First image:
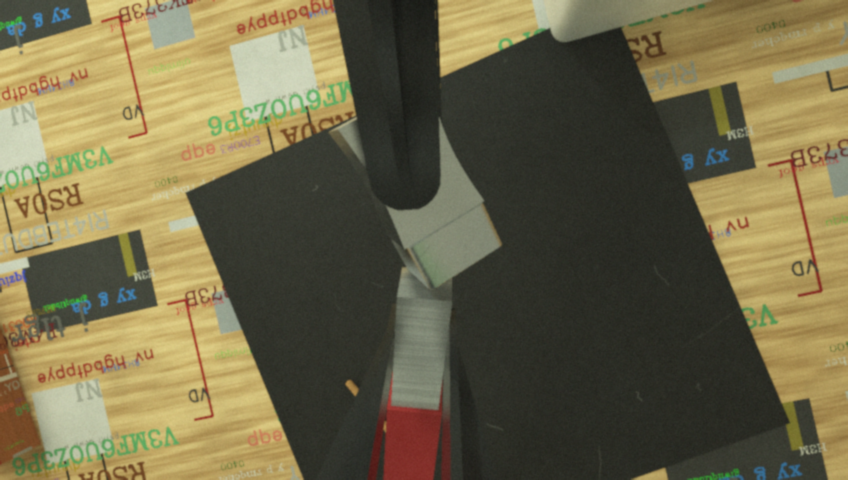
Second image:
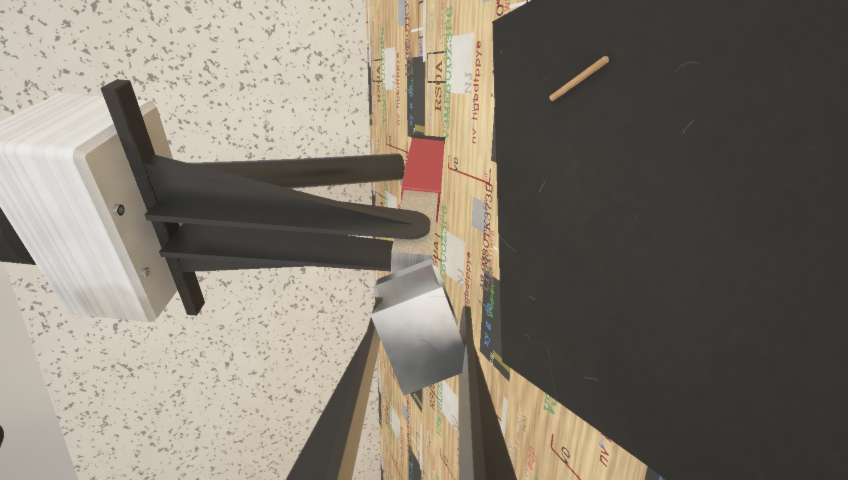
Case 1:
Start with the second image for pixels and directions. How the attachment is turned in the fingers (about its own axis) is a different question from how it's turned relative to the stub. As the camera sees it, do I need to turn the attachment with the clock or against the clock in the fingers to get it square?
with

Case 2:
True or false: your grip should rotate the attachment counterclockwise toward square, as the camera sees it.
False

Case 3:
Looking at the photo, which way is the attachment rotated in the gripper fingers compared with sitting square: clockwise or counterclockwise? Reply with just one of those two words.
counterclockwise

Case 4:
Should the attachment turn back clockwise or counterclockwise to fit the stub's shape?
clockwise

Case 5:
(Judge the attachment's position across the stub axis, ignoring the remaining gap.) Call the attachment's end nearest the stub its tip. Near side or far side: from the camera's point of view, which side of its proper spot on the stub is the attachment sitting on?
Far side

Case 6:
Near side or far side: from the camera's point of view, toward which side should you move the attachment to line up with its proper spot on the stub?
Near side

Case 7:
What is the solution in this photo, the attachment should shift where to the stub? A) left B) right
A

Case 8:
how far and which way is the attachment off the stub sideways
3.0 mm right

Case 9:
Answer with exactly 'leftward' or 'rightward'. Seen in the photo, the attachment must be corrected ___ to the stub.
leftward

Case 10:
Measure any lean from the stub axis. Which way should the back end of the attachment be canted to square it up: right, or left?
It should be canted left.

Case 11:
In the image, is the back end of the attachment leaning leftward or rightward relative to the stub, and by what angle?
Rightward, 4°

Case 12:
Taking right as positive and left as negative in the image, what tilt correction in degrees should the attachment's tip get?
4°

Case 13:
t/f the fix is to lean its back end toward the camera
false

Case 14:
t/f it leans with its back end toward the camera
true

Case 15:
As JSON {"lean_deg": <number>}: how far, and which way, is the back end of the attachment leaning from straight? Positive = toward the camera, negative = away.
{"lean_deg": 31}
